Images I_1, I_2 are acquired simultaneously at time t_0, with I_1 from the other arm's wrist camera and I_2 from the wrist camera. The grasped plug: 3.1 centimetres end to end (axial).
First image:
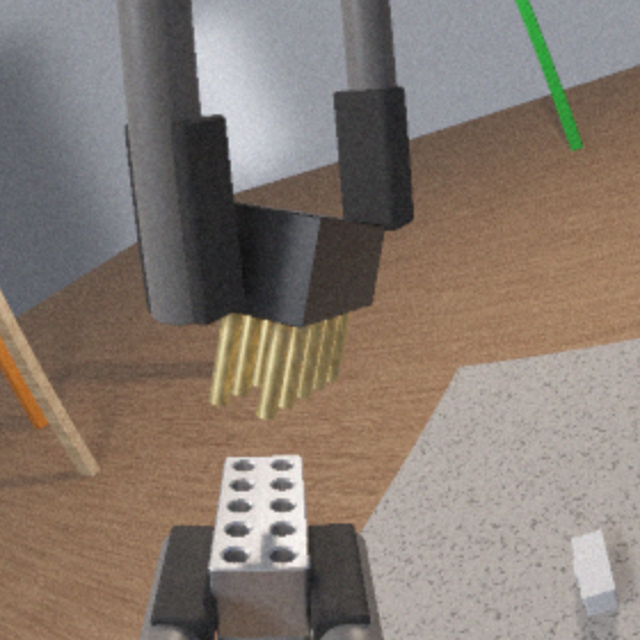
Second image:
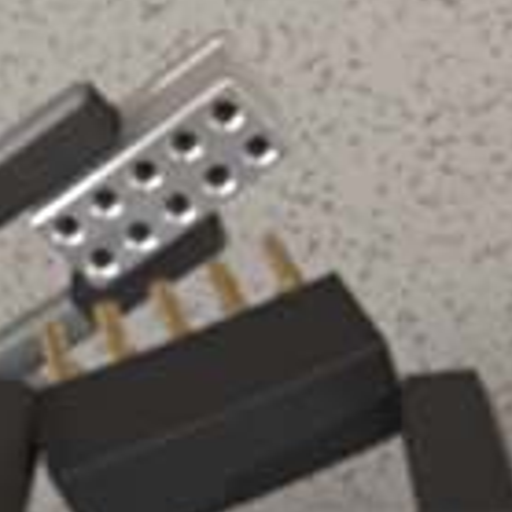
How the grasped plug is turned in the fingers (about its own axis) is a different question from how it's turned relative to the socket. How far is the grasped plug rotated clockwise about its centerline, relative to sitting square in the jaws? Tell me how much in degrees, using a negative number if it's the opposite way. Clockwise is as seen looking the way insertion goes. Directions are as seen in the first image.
-14
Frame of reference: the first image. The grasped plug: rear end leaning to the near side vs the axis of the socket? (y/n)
no
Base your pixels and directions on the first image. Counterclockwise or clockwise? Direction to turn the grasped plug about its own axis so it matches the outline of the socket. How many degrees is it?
counterclockwise, 22°
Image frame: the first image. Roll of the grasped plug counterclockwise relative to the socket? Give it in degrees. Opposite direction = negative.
-22
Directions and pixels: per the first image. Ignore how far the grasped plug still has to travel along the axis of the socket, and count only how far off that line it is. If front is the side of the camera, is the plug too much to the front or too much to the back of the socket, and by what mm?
Too much to the front, 3 mm.
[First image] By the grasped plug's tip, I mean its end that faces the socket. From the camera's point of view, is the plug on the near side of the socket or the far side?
The near side.
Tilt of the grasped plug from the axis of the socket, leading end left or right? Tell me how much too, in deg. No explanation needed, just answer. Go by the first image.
left, 11°
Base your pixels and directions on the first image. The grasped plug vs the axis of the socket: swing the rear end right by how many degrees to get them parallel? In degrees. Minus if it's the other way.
-11
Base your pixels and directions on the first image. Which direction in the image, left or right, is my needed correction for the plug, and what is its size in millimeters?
Left, 4 mm
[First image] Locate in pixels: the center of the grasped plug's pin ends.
(280, 390)
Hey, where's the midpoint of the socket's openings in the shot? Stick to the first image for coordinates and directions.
(261, 505)
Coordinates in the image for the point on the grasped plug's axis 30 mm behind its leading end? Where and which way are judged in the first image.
(309, 220)
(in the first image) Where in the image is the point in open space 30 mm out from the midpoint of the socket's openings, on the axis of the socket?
(254, 362)
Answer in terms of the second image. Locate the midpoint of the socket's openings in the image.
(161, 190)
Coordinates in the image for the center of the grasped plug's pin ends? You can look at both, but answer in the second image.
(169, 309)
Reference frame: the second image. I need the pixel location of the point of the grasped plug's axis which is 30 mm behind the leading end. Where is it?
(238, 453)
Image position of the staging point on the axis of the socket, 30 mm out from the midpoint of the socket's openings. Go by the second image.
(165, 295)
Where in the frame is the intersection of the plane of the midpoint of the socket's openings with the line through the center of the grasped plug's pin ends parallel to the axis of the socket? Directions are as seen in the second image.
(165, 218)
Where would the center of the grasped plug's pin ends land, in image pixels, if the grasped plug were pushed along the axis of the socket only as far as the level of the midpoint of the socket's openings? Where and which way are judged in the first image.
(285, 513)
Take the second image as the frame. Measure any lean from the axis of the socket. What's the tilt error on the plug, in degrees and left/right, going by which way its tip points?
13° left
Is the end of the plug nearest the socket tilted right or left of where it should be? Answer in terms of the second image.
left
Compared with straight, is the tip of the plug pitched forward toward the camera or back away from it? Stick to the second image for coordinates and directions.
The tip is pitched forward toward the camera.
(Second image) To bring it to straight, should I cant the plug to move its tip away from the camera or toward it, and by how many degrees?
Tip away from the camera, 4°
